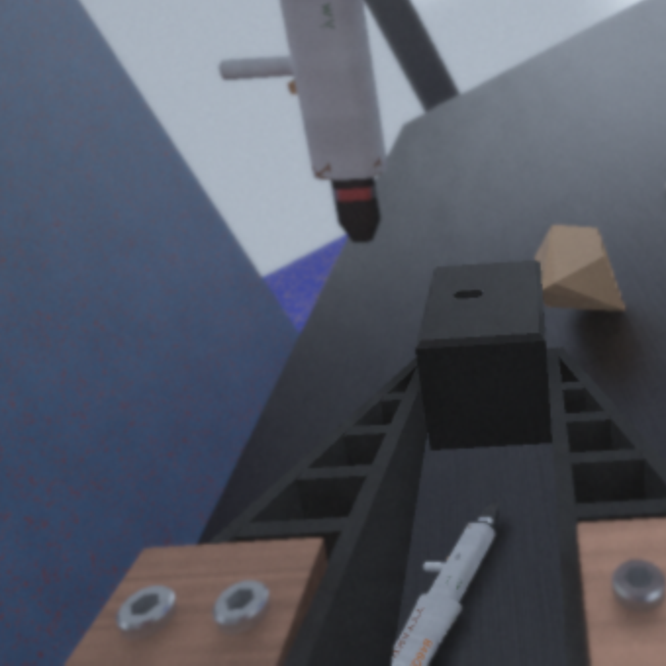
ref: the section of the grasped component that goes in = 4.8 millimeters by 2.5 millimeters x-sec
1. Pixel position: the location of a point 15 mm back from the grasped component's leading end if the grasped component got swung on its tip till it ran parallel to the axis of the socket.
(340, 110)
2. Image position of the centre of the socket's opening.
(468, 294)
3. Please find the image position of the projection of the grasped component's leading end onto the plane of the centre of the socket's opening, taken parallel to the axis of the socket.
(396, 436)
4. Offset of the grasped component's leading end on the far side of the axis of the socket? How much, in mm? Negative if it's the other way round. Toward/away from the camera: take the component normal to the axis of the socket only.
-34
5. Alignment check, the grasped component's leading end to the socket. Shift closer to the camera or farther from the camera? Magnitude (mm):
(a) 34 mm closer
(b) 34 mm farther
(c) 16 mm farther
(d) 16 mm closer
b
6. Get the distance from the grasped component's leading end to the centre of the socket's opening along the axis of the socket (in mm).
28
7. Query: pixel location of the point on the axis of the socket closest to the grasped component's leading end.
(451, 141)
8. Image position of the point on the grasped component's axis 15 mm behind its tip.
(340, 110)
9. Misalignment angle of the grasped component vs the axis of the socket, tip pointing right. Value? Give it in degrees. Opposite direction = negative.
0
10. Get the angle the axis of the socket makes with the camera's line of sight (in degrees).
61
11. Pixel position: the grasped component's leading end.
(362, 240)
